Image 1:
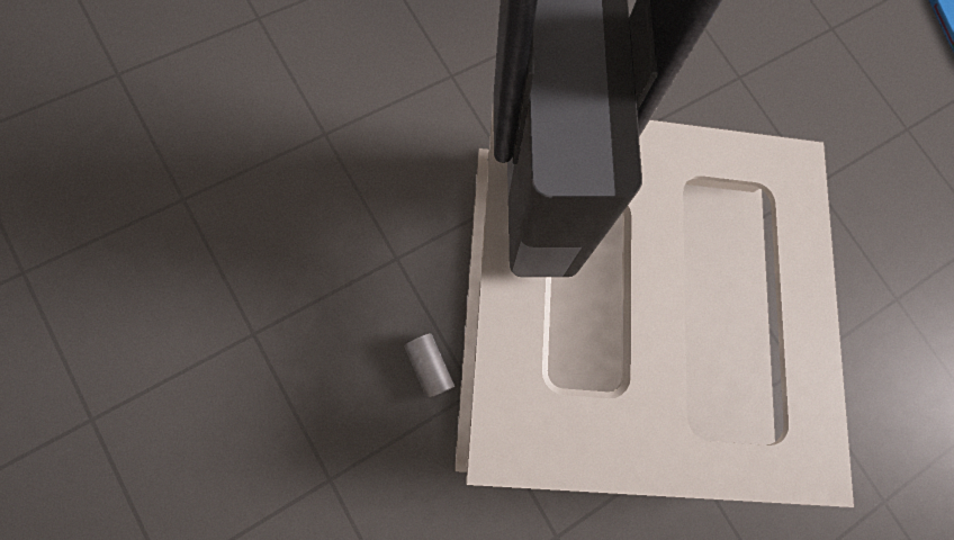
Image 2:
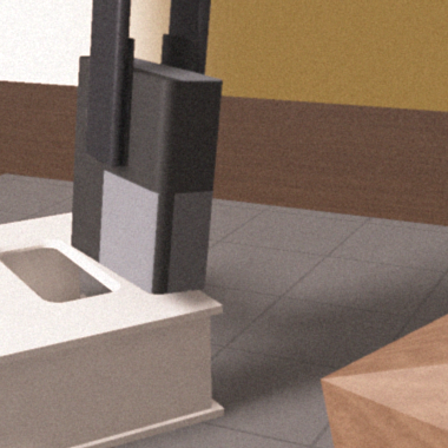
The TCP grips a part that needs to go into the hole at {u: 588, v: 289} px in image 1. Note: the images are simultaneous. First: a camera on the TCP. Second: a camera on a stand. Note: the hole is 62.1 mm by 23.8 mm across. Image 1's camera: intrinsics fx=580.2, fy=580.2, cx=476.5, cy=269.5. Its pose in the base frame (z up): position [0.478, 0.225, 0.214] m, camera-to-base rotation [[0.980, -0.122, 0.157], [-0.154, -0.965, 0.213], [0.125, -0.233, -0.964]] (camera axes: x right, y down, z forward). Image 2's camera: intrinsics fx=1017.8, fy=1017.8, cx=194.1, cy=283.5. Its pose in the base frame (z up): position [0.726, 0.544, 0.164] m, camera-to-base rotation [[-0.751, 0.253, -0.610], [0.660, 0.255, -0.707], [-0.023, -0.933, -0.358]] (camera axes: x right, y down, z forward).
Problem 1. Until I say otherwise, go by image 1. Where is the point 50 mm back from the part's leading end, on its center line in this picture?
(567, 100)
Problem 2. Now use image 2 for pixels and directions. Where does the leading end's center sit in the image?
(134, 265)
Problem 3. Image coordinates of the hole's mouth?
(52, 268)
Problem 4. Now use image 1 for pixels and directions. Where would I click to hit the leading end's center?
(541, 184)
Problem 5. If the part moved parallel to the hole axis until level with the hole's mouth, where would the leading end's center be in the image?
(536, 192)
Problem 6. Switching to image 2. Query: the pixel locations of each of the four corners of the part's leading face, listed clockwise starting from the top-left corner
(66, 244), (119, 239), (209, 288), (151, 296)
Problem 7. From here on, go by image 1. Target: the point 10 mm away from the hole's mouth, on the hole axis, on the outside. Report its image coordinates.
(599, 283)
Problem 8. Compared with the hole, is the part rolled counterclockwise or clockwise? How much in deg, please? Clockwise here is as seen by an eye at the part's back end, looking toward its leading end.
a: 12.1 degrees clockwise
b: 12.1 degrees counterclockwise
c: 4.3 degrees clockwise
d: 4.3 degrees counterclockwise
d
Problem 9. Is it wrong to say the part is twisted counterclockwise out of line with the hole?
No
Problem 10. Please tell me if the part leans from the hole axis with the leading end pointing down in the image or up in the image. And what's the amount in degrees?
down, 0.6 degrees
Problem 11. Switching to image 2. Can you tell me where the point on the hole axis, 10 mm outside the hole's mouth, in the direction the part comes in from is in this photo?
(50, 241)
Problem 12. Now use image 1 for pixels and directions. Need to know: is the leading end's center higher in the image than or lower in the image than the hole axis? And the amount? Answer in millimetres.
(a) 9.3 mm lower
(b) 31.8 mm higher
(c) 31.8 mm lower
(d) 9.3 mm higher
b
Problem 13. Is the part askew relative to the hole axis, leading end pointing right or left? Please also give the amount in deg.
right, 6.6 degrees
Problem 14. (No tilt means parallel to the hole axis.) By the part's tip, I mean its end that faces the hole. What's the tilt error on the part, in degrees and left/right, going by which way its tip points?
6.6° right
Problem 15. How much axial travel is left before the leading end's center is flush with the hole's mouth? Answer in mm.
7.0 mm
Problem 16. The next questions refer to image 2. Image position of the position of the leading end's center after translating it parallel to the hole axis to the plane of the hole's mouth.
(135, 284)
